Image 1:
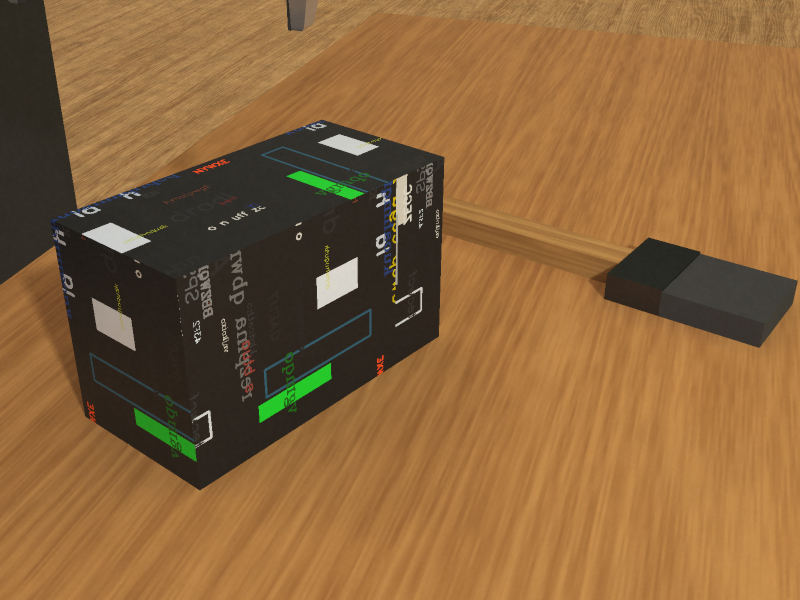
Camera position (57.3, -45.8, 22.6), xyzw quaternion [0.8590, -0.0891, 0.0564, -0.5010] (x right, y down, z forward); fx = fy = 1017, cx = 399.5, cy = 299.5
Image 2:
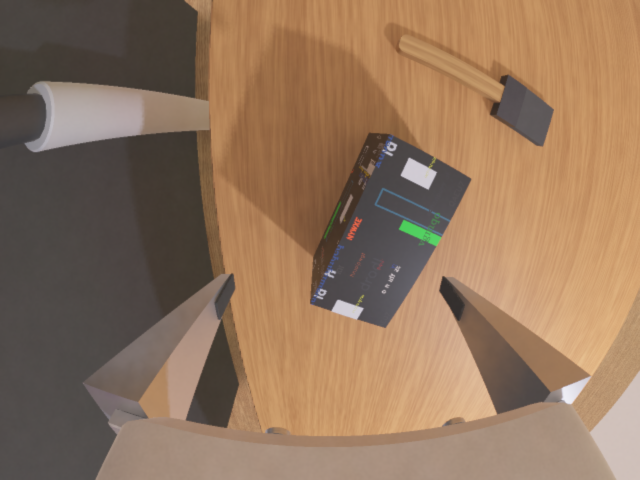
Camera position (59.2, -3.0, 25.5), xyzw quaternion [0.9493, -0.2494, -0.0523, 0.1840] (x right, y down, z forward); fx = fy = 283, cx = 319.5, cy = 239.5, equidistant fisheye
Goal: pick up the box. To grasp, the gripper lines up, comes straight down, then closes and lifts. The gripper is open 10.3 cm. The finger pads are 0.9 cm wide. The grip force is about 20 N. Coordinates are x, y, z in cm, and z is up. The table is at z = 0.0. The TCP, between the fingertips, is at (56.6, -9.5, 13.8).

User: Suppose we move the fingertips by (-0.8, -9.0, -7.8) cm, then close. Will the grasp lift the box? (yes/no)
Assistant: no

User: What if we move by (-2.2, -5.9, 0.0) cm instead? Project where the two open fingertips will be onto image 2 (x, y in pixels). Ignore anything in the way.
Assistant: (266, 368) and (431, 366)

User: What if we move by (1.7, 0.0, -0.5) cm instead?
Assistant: (264, 261) and (464, 263)

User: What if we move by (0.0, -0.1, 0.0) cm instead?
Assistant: (236, 283) and (441, 285)

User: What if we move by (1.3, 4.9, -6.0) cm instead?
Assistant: (235, 165) and (397, 167)

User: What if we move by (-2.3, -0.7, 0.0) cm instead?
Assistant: (211, 307) and (405, 312)

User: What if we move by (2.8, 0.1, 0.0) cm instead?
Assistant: (280, 254) and (486, 256)

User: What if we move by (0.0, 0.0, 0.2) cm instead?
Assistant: (233, 282) and (441, 285)

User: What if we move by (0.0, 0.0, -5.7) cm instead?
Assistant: (258, 238) and (410, 241)
